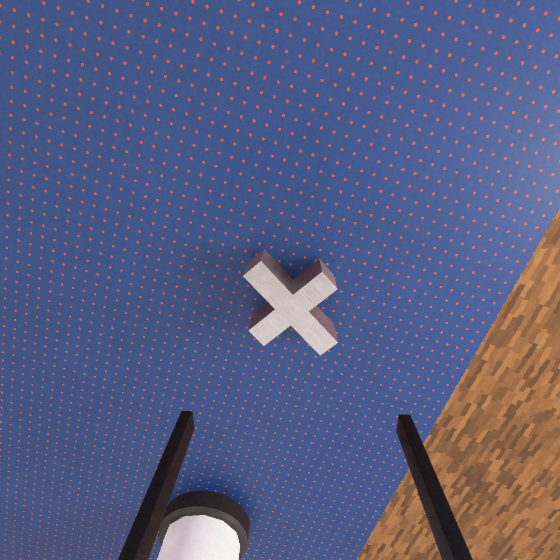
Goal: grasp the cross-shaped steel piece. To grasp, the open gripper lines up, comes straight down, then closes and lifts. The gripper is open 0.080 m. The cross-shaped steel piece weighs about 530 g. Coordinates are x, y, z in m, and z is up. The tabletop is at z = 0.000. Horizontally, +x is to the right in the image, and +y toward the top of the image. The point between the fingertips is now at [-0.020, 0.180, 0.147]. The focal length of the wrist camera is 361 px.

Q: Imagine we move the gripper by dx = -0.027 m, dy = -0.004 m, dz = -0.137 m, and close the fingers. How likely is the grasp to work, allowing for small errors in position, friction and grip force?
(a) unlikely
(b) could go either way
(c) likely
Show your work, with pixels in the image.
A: Open fingertips: [206, 295] and [311, 295]
Their height above the table: 0.010 m
Way in: a finger hits the cross-shaped steel piece at [319, 303].
Answer: a
